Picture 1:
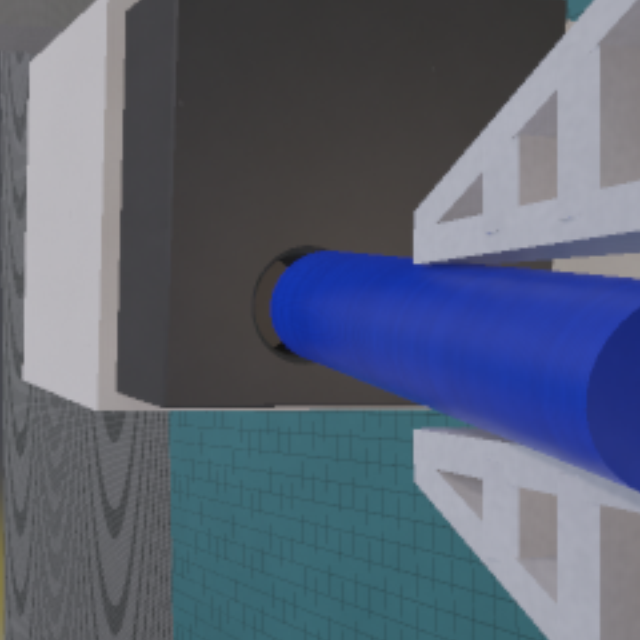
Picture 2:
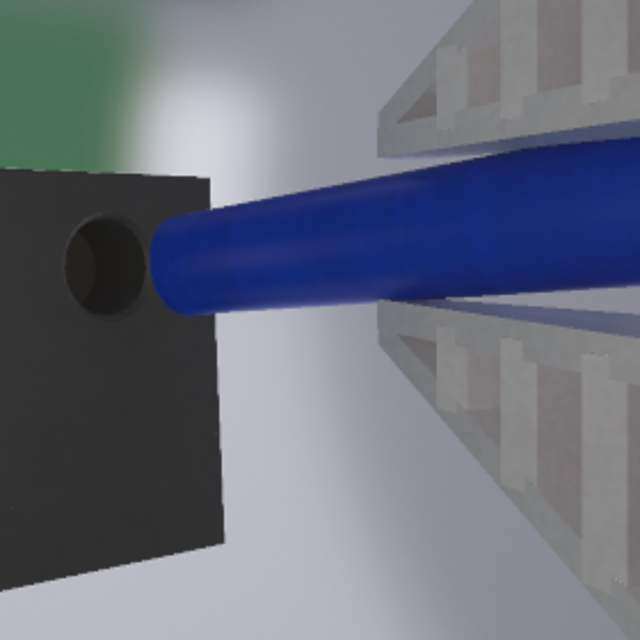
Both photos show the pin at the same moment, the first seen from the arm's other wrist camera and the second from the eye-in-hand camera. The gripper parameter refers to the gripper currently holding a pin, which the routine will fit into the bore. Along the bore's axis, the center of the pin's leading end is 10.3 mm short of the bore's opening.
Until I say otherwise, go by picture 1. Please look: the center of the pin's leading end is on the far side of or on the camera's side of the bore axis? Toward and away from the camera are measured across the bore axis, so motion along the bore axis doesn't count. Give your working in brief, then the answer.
Picture 1: leading end at (326, 306), bore at (307, 305)
Picture 2: leading end at (184, 264), bore at (109, 266)
Let g be the gap along the axis, d the offset away from picture 1's camera, and s the offset downward in picture 1
s ≈ 0.0 mm
In picture 1 it looks 1.9 mm out along the axis: 0.5 g + 0.87 d = 1.9
In picture 2 it looks 8.9 mm out along the axis: 0.57 g - 0.82 d + 0.04 s = 8.9
Solving: g = 10.3 mm, d = -3.7 mm
=> camera's side
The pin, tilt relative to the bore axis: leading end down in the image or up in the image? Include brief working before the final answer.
Leading end at (326, 306)
30 mm back along its center line: (476, 342)
If it were straight, that would be at (537, 315)
The difference has a component of 29.6 px down in the image
At about 12.87 px/mm, that's 29.6 / 12.87 = 2.3 mm
Its tail end leans asin(2.3 / 30) = 4° that way, so its leading end points up in the image
=> up
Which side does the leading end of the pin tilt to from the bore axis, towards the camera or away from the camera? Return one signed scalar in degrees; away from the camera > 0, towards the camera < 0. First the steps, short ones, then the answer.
If it were straight, the pin would be seen about 31° from end-on
It's seen about 22° from end-on
Its tail end leans 31 - 22 = 9° towards the camera, so its leading end points away from the camera
=> 9
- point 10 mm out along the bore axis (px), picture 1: (355, 307)
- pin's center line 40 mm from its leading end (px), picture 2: (567, 216)
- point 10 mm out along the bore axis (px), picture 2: (158, 264)
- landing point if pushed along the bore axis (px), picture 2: (132, 266)
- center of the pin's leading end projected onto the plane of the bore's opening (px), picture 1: (278, 304)
